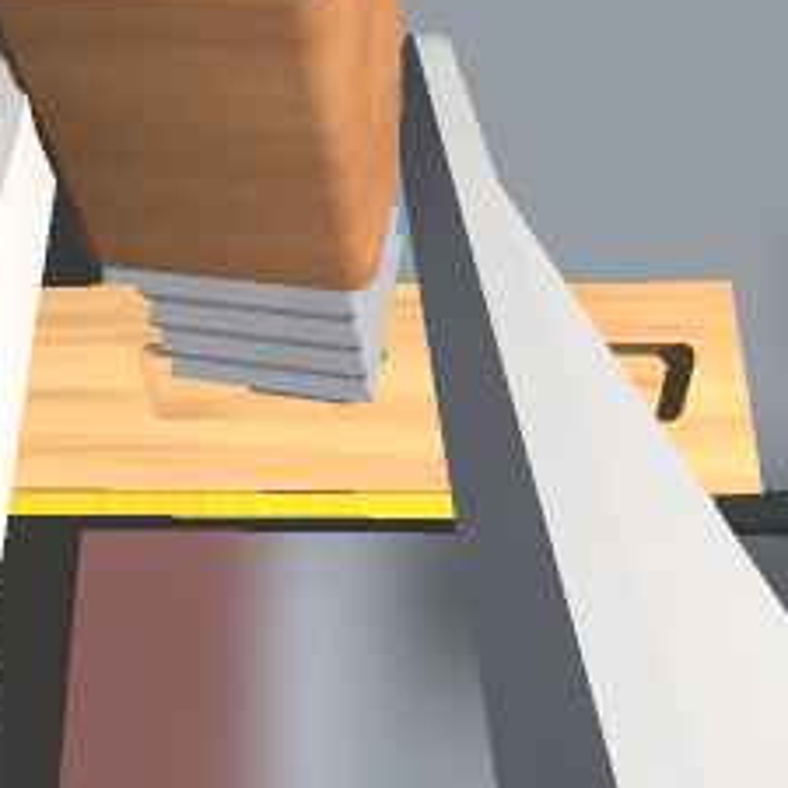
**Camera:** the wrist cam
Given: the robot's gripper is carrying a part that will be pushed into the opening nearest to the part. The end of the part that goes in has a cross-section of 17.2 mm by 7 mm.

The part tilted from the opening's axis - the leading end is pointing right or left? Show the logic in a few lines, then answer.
Leading end at (306, 371)
50 mm back along its center line: (222, 44)
If it were straight, that would be at (292, 299)
The difference has a component of 70.8 px left
At about 12.86 px/mm, that's 70.8 / 12.86 = 5.5 mm
Its tail end leans asin(5.5 / 50) = 6° that way, so its leading end points right
So: Right
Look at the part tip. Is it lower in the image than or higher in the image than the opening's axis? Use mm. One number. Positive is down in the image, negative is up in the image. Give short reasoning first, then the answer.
Leading end at (306, 371), opening at (215, 381)
Gap along the axis ≈ 3.6 mm
Pushed straight in, it lands at (307, 374)
Its miss has a component of 6.0 px up in the image
Scale that way ≈ 9.18 px/mm
Offset = 6.0 / 9.18 = 0.7 mm
So: -0.7
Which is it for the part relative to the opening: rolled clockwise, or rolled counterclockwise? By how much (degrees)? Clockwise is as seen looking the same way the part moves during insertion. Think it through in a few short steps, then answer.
Across its leading end, its midline runs from (237, 362) to (378, 380)
Matched to the opening, that would run from (235, 374) to (378, 368)
So it's rolled about 10° clockwise
So: Clockwise, 10 degrees
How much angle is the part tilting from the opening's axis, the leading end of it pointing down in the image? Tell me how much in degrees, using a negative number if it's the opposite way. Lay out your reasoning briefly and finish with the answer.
Leading end at (306, 371)
50 mm back along its center line: (222, 44)
If it were straight, that would be at (292, 299)
The difference has a component of 273.2 px up in the image
At about 12.52 px/mm, that's 273.2 / 12.52 = 21.8 mm
Its tail end leans asin(21.8 / 50) = 26° that way, so its leading end points down in the image
So: 26
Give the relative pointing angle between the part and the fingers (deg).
83 degrees
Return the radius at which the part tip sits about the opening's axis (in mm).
10.5 mm
